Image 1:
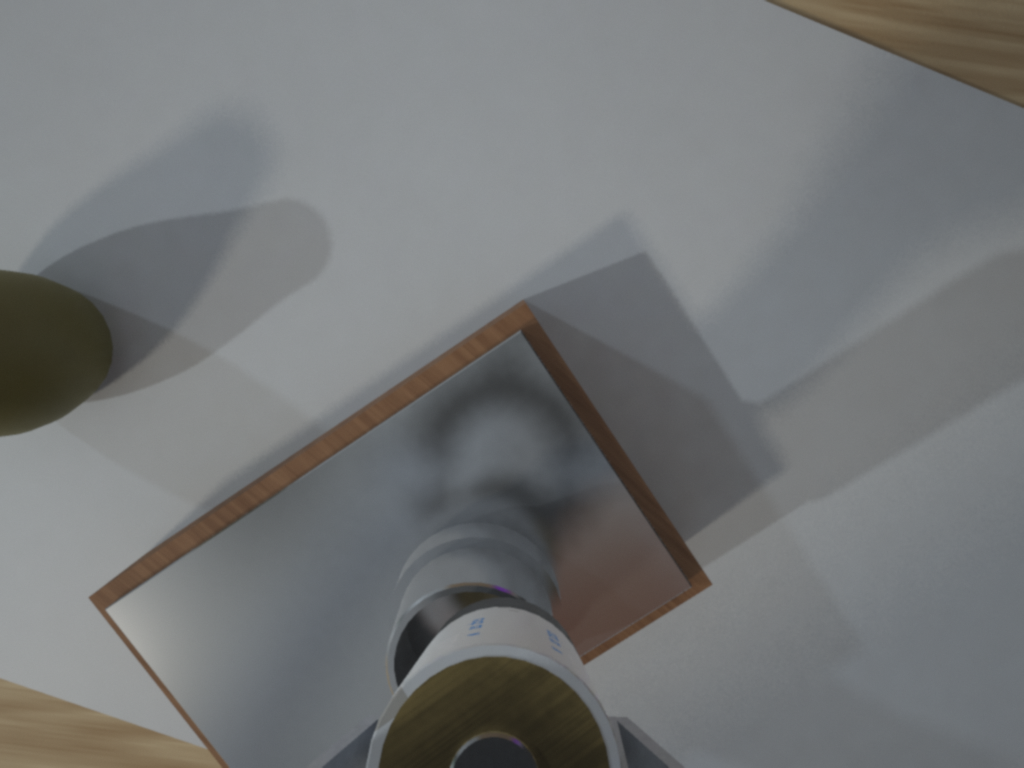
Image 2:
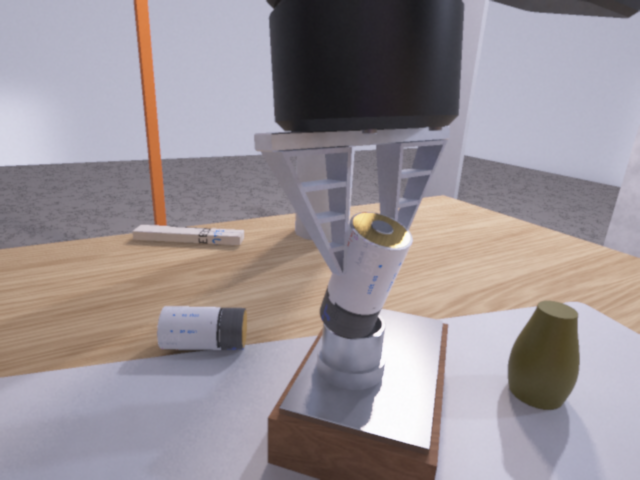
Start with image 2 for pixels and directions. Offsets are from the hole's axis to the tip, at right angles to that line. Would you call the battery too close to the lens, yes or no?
Yes
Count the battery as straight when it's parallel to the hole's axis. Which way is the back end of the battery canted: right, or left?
It's canted right.
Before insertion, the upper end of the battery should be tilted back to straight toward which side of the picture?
Left
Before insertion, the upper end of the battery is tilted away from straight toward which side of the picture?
Right
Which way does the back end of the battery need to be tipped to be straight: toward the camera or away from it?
The back end needs to be tipped away from the camera.
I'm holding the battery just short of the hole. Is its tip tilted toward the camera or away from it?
Away from the camera.
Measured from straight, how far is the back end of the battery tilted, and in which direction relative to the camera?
12.9°, toward the camera
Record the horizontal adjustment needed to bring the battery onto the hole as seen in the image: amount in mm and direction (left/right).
3.8 mm right
